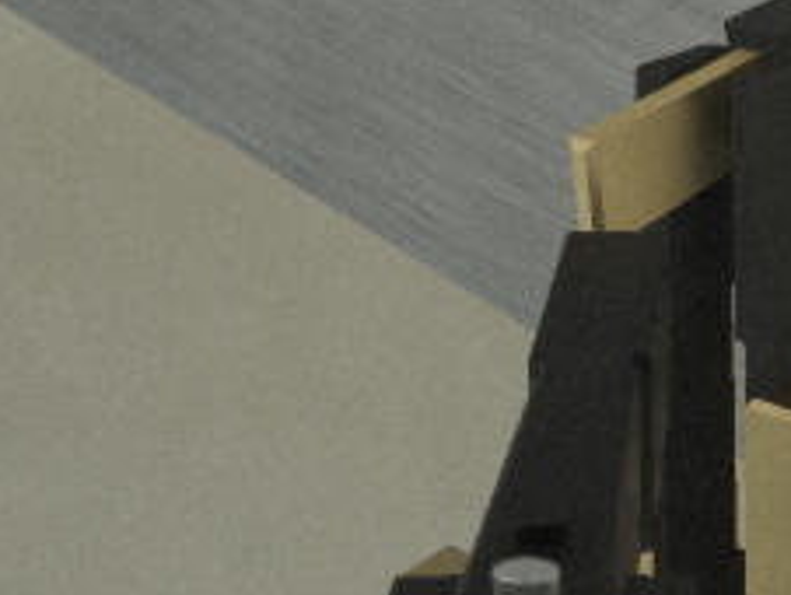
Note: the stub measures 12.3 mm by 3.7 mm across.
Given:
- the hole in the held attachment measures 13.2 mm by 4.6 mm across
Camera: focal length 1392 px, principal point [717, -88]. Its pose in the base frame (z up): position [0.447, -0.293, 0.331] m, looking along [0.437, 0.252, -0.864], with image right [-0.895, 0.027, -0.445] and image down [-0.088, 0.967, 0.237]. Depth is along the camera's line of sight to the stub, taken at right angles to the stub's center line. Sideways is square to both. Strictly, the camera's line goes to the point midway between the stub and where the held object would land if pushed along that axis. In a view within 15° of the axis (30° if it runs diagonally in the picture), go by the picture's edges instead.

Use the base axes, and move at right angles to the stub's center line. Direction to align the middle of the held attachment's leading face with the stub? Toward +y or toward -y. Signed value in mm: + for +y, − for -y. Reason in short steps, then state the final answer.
Move toward the bottom of the picture ≈ -12.4 mm, along [-0.62, 0.78, 0.10]
Move further from the camera ≈ 0.6 mm, along [0.77, 0.63, -0.13]
y: -12.4 × 0.78 + 0.6 × 0.63 = -9.3 mm
=> -9.3
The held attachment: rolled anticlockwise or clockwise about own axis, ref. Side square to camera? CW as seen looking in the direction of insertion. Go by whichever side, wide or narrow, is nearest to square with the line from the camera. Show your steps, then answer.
Across its leading end, its midline runs from [567, 316] to [669, 318]
Square to the camera, that would run from [567, 307] to [668, 326]
So it's rolled about 11° anticlockwise
=> Anticlockwise
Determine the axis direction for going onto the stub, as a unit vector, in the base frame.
[-0.17, 0.00, -0.99]
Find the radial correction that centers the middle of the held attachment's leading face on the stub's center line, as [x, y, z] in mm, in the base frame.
[8.1, -9.3, -1.3]
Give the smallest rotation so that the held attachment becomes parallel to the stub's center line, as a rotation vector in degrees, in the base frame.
[-3, 35, 0]
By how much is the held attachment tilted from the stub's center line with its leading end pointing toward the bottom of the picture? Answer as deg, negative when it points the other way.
-18
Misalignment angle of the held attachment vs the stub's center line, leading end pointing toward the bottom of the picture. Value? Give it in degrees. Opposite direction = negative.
-18
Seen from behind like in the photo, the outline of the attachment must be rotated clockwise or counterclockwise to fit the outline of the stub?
counterclockwise
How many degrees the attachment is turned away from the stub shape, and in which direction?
5° clockwise
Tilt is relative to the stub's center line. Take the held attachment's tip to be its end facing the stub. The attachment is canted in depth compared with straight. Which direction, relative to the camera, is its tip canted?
Away from the camera
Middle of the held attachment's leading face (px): [618, 317]
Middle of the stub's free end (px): [582, 196]
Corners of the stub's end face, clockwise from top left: [571, 149], [584, 152], [594, 243], [581, 240]
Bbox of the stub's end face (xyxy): [571, 149, 594, 243]
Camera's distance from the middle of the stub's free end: 15.2 cm
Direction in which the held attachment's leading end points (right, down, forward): [0.03, -0.21, 0.98]
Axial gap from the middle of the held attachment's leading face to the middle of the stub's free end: 4.6 mm
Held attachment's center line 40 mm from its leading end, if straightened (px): [297, 541]
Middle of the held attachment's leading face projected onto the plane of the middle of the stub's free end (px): [646, 297]
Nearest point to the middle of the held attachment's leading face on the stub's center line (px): [553, 213]
